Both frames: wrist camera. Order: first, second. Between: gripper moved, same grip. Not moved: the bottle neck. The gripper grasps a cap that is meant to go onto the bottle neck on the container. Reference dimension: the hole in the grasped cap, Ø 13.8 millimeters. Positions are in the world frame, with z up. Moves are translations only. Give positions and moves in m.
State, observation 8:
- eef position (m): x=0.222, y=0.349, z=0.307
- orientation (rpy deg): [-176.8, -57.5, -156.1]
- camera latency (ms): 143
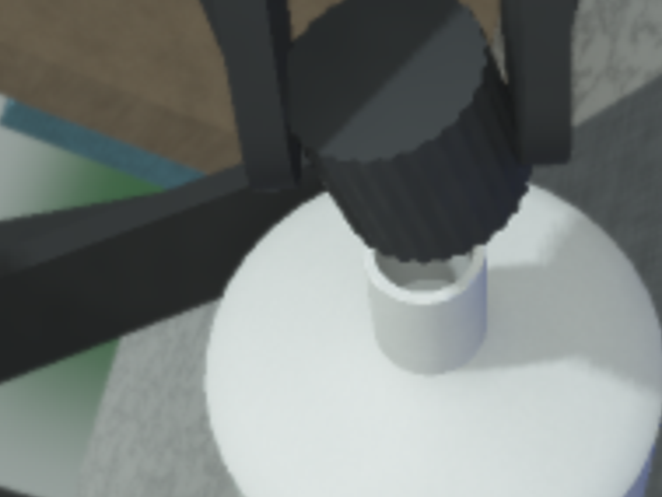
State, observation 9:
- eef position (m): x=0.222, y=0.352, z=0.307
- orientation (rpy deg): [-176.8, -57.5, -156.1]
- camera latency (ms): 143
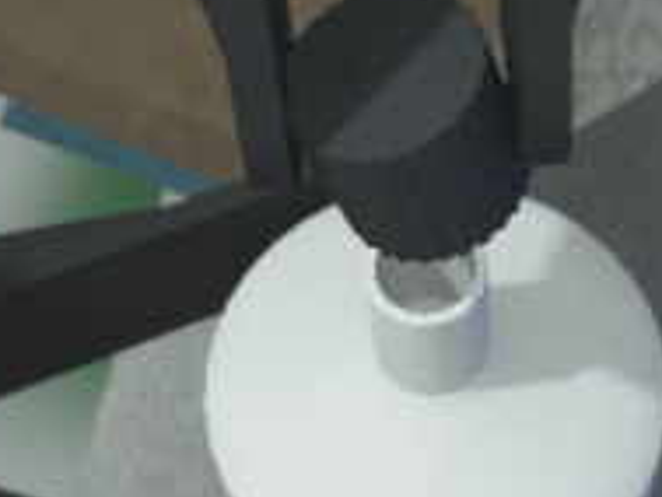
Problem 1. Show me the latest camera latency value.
143 ms

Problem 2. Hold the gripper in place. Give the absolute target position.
x=0.222, y=0.352, z=0.307

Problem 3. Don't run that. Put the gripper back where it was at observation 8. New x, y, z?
x=0.222, y=0.349, z=0.307
